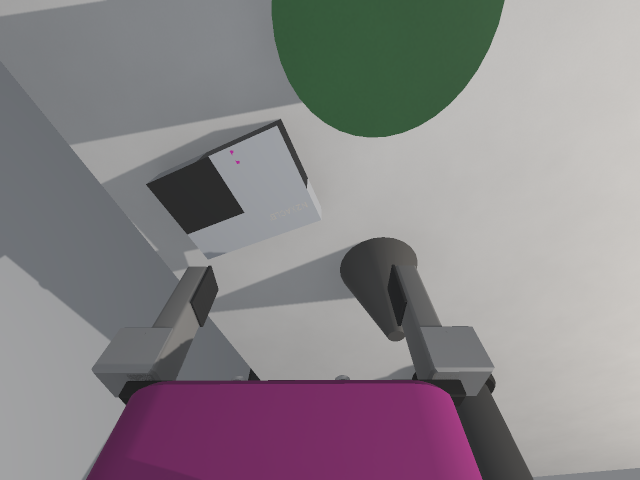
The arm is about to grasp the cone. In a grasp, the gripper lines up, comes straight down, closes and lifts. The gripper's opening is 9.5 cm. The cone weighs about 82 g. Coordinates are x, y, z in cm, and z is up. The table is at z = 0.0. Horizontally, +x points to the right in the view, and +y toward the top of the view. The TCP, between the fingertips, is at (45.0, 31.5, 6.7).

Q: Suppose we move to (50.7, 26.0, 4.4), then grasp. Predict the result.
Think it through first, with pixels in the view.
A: Open fingertips: (319, 311) and (449, 310)
Their height above the table: 4.4 cm
Way in: clear.
The fingers overlap it by 2.3 cm from their tips.
Width at the pads: 2.9 cm
Once gripped, the pads press on it about 20° from head-on.
Weight: about 82 g
Center of mass: (382, 285), 0.2 cm horizontally from the middle of where it's gripped
The pads can hold that.
Answer: It's held firmly, and lifts cleanly.
